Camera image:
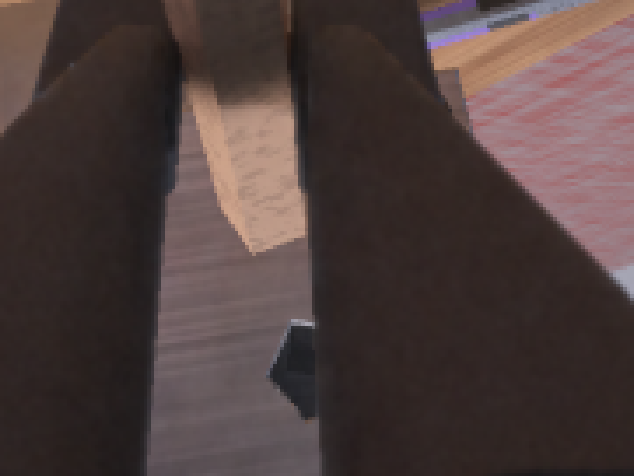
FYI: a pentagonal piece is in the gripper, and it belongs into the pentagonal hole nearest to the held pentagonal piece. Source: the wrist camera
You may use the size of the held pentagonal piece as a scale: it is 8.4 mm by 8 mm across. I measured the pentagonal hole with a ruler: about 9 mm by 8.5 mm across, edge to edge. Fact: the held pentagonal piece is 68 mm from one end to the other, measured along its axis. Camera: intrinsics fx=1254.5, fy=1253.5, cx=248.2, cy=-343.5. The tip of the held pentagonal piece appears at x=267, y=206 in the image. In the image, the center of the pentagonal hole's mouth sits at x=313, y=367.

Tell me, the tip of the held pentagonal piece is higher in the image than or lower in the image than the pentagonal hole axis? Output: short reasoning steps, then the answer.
Tip at x=267, y=206, pentagonal hole at x=313, y=367
Gap along the axis ≈ 22.4 mm
Pushed straight in, it lands at x=265, y=259
Its miss has a component of 108.4 px up in the image
Scale that way ≈ 10.44 px/mm
Offset = 108.4 / 10.44 = 10.4 mm
=> Higher
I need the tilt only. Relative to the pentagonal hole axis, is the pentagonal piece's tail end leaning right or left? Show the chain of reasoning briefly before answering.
Tip at x=267, y=206
30 mm back along its center line: x=245, y=89
If it were straight, that would be at x=270, y=106
The difference has a component of 24.6 px left
At about 13.15 px/mm, that's 24.6 / 13.15 = 1.9 mm
Its tail end leans asin(1.9 / 30) = 4° that way, so its tip points right
=> Left
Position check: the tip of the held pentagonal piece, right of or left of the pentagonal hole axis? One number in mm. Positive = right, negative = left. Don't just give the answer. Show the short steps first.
Tip at x=267, y=206, pentagonal hole at x=313, y=367
Gap along the axis ≈ 22.4 mm
Pushed straight in, it lands at x=265, y=259
Its miss has a component of 46.3 px left
Scale that way ≈ 9.39 px/mm
Offset = 46.3 / 9.39 = 4.9 mm
=> -4.9
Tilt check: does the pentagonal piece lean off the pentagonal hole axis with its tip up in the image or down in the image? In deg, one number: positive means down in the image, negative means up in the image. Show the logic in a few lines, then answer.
Tip at x=267, y=206
30 mm back along its center line: x=245, y=89
If it were straight, that would be at x=270, y=106
The difference has a component of 17.3 px up in the image
At about 13.26 px/mm, that's 17.3 / 13.26 = 1.3 mm
Its tail end leans asin(1.3 / 30) = 2° that way, so its tip points down in the image
=> 2
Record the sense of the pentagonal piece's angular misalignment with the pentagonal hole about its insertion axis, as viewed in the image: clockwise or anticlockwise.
clockwise
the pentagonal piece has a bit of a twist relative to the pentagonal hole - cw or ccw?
cw
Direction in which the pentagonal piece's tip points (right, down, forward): [0.07, 0.64, 0.77]
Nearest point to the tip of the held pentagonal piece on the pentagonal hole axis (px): x=323, y=329
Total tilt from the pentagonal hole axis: 4°
